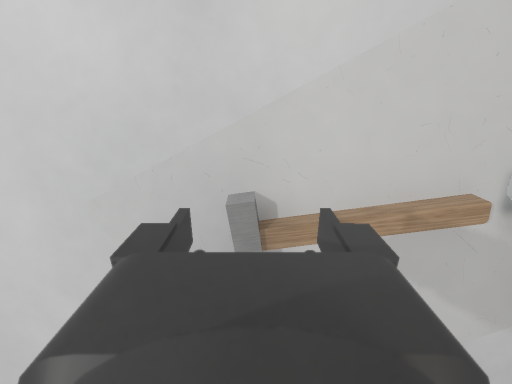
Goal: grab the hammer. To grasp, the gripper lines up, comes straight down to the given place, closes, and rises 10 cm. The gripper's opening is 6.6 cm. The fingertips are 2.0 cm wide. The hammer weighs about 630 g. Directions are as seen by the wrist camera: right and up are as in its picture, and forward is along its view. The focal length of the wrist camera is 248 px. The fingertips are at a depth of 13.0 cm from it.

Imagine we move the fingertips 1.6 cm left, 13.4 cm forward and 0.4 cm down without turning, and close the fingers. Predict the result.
It's held firmly, and lifts cleanly.

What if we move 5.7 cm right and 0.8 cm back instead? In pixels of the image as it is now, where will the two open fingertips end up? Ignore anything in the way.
(302, 226) and (436, 226)

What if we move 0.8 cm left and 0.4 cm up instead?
(176, 215) and (302, 216)

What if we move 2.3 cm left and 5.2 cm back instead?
(76, 245) and (285, 245)

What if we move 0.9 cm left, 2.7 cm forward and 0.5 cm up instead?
(188, 210) and (292, 210)
